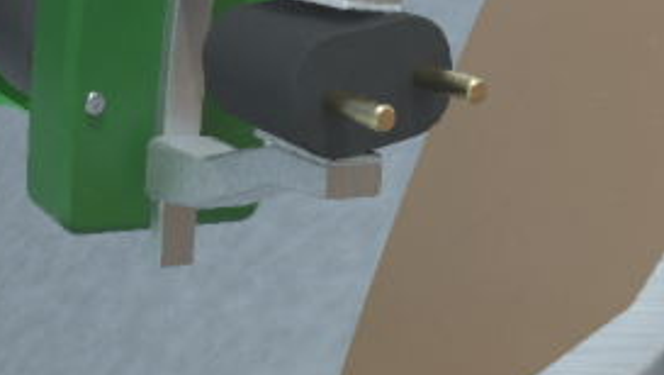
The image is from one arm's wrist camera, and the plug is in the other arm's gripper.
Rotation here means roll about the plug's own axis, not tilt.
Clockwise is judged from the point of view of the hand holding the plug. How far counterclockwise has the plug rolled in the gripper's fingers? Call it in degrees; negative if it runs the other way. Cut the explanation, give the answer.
-15

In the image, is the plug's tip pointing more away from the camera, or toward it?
Toward

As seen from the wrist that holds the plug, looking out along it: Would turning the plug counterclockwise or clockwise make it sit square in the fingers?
Counterclockwise

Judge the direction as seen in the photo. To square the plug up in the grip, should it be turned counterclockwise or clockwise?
Clockwise

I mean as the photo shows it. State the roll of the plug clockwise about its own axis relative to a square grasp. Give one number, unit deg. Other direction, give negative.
-15
